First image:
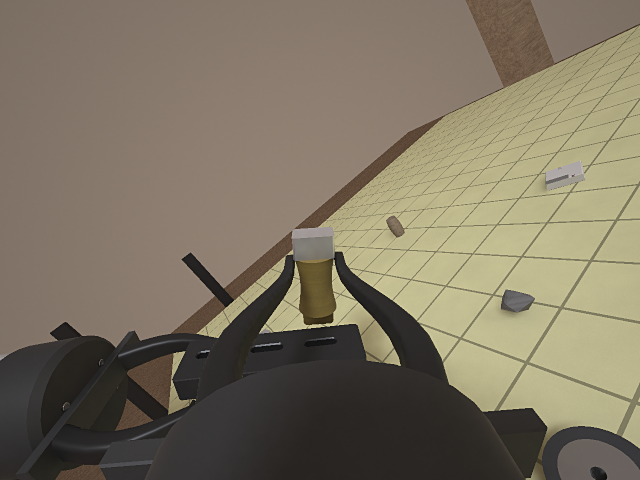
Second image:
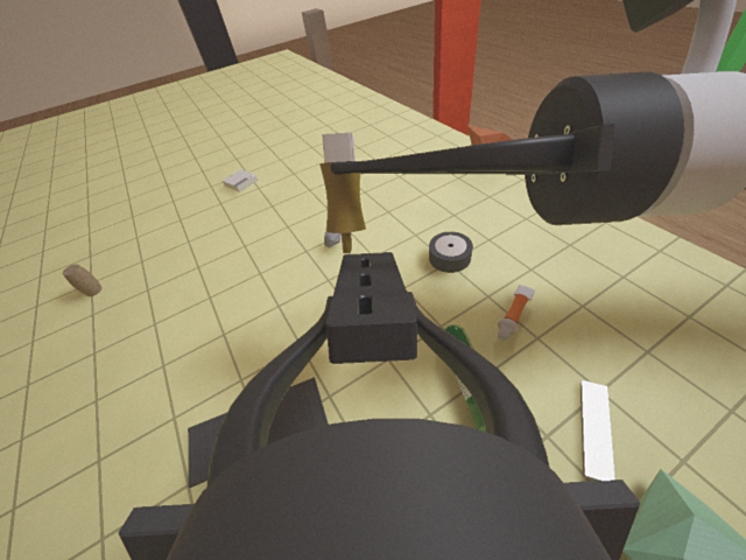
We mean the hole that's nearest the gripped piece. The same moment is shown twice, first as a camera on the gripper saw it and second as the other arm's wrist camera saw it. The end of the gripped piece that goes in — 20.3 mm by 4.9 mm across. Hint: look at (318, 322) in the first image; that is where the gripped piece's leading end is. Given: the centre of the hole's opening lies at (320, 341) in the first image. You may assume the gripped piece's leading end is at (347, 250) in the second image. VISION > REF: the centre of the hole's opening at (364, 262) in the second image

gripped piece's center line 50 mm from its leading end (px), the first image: (314, 254)
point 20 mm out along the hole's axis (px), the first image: (318, 316)
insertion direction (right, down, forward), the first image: [0.08, 0.92, 0.39]
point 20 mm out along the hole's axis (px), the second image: (363, 230)
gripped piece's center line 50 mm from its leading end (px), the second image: (340, 163)
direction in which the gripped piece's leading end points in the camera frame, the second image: [0.06, 0.96, 0.27]
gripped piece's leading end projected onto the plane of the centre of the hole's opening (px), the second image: (348, 263)
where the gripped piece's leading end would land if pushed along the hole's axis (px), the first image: (319, 331)

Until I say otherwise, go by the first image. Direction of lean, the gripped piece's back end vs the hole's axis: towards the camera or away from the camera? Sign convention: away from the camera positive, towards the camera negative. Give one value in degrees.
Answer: 0.7

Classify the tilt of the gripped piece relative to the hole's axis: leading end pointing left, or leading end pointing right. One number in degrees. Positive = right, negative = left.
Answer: -1.5

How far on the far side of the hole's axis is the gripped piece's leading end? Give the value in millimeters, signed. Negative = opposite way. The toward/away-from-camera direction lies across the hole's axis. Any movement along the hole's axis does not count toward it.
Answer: 10

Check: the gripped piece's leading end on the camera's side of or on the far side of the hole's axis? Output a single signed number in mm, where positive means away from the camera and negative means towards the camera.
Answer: 10

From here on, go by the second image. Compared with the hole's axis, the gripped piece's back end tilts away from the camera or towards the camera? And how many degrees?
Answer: away, 1.5°
